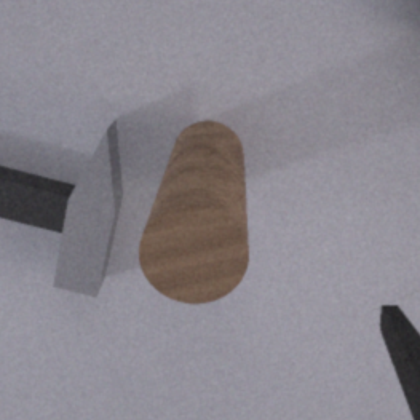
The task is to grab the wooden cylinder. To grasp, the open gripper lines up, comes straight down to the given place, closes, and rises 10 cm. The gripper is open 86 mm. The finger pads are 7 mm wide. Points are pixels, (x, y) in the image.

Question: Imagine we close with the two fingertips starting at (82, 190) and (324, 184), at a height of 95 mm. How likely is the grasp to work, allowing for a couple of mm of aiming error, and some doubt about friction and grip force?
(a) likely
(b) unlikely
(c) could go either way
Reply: b
